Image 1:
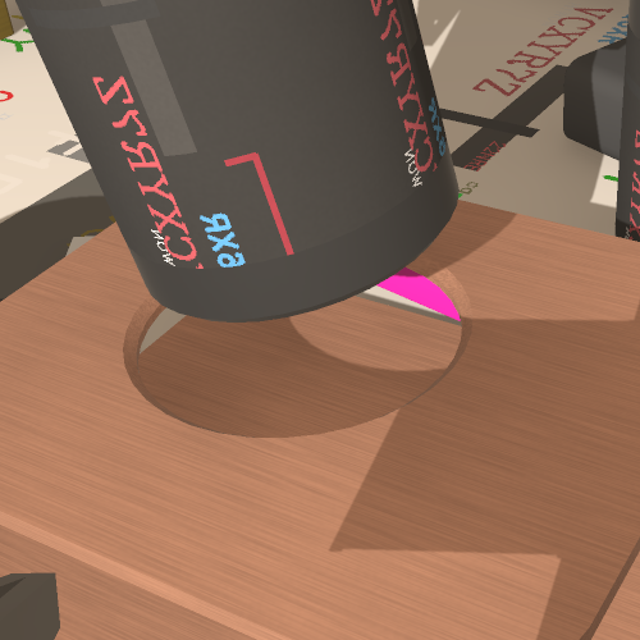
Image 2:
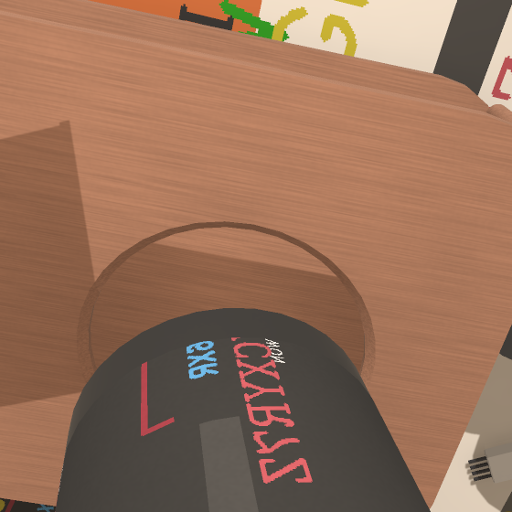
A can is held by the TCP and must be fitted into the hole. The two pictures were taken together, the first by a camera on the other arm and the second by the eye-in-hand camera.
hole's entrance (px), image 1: (299, 323)
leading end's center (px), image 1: (303, 233)
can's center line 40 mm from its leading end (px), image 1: (228, 20)
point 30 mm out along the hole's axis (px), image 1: (278, 177)
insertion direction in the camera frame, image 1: [0.04, 0.79, 0.61]
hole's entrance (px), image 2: (226, 358)
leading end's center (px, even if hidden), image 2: (223, 432)
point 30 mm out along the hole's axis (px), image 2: (212, 461)
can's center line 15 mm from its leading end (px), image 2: (232, 488)
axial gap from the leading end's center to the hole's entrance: 14.8 mm
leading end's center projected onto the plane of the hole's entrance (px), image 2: (228, 385)
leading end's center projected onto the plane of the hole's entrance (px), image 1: (312, 301)

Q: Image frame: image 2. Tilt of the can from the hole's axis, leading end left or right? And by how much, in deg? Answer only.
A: left, 11°

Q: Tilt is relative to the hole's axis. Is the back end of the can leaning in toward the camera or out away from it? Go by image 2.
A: toward

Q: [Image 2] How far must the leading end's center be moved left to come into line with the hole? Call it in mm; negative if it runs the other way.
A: 1.3

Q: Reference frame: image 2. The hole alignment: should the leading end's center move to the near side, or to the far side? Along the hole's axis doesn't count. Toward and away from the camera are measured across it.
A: near side

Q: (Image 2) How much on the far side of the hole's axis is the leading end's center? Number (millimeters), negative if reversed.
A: 7.1

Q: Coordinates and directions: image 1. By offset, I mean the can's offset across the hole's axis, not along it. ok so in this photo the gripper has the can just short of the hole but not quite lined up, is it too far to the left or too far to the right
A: too far to the right

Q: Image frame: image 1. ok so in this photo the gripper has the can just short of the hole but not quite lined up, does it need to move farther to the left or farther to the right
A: farther to the left

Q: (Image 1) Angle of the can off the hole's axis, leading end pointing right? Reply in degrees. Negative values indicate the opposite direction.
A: 10
